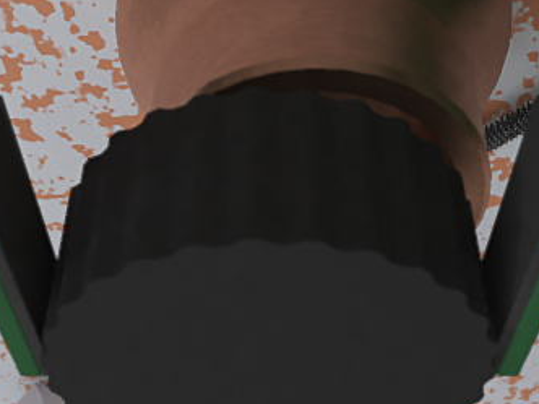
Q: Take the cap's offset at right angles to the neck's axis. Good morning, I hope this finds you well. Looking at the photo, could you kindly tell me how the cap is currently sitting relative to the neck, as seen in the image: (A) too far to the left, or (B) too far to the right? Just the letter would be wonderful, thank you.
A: A

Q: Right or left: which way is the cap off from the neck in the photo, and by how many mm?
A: Left, 6 mm

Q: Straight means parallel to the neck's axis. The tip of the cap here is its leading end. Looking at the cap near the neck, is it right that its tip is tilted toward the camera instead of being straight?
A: Yes

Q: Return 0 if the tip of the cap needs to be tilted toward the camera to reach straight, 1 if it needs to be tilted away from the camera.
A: 1
